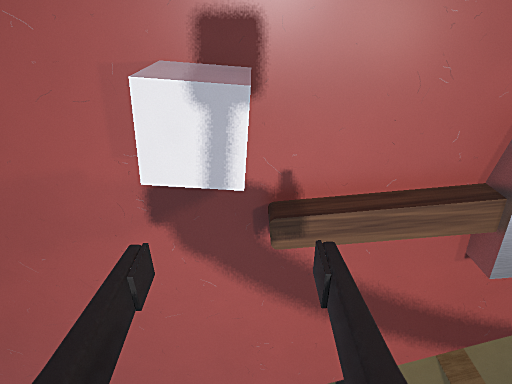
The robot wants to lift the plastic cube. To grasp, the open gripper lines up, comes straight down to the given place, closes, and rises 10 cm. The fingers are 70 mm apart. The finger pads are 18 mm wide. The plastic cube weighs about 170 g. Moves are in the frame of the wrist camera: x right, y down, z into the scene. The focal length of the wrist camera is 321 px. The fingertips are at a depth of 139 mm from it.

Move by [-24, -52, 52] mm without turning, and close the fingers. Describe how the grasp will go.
It's held firmly, and lifts cleanly.

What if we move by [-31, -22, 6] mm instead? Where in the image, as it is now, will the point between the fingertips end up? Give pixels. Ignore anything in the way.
[166, 206]

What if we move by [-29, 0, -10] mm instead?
[158, 262]
